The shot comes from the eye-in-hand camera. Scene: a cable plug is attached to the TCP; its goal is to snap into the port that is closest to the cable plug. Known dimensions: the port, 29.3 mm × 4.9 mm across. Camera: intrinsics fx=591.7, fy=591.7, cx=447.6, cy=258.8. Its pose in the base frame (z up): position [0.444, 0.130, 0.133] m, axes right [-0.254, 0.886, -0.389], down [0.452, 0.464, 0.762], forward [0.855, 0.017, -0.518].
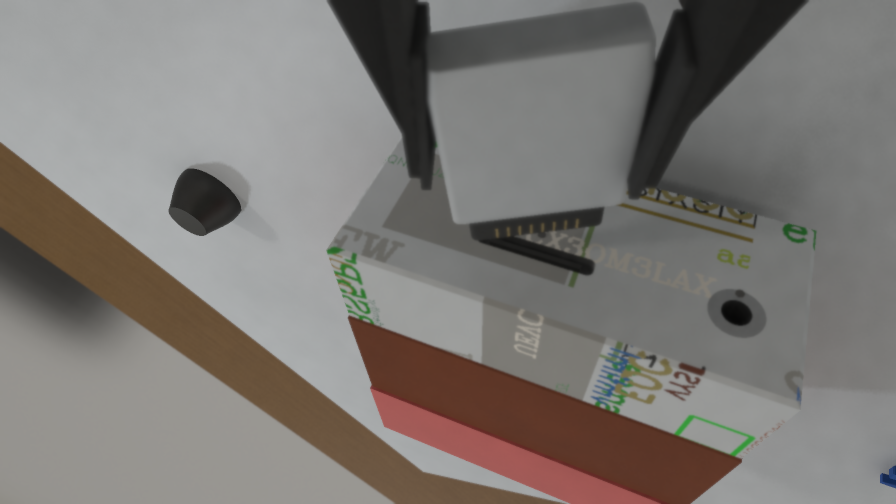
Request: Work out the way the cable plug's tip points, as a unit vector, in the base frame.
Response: [0.93, 0.35, -0.12]

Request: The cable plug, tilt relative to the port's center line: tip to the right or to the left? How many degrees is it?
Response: Right, 3.7°

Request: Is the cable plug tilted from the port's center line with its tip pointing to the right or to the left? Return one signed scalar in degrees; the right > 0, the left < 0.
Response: 3.7

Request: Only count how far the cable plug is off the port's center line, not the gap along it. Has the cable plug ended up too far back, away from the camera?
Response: No

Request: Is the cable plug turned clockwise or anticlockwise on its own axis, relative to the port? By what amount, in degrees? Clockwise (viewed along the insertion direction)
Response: Anticlockwise, 26.3°

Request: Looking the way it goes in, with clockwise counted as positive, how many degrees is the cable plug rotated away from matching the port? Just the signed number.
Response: -26.3

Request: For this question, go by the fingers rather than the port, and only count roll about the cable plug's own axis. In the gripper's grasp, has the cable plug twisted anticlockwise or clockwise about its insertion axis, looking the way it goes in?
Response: Anticlockwise

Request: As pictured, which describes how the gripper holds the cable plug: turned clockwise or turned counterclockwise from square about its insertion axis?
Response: It's held turned counterclockwise from square.

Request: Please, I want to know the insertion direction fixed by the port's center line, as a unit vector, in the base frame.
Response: [0.95, 0.32, 0.00]

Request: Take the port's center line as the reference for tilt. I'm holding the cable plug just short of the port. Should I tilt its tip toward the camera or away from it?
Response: Toward the camera.

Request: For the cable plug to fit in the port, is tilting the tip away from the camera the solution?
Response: No

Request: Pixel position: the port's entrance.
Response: (535, 251)

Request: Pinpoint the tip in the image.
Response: (535, 225)

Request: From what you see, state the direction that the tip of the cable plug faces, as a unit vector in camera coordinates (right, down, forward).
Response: [0.12, 0.49, 0.86]

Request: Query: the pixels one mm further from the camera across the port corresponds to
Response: 3.3

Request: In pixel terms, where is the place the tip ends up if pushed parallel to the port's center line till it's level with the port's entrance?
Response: (530, 260)

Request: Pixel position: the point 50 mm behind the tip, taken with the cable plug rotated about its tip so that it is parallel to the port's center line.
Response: (562, 20)

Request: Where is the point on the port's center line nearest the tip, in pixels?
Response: (540, 215)

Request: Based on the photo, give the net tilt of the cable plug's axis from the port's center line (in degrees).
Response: 7.2°
